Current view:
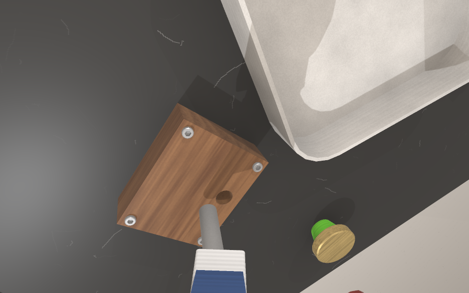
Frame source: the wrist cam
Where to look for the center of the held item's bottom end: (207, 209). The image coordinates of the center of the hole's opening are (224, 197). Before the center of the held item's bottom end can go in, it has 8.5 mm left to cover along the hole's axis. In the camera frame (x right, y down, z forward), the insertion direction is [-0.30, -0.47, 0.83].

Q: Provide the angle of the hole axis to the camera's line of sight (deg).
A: 42 degrees
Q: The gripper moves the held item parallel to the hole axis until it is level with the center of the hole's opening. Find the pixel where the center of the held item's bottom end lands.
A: (204, 200)
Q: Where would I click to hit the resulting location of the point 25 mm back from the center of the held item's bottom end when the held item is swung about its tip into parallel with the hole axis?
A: (218, 241)
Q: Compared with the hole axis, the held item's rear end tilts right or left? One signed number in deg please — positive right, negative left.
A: -7
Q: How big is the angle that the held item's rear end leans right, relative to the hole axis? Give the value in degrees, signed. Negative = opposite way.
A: -7
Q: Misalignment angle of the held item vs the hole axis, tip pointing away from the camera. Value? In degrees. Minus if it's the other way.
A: 3
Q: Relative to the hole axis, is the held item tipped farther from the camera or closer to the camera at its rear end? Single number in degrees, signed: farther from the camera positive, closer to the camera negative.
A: -3
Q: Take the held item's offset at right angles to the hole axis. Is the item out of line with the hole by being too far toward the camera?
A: Yes
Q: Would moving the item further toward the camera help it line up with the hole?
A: No
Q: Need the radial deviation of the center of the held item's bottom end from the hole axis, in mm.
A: 12.7 mm
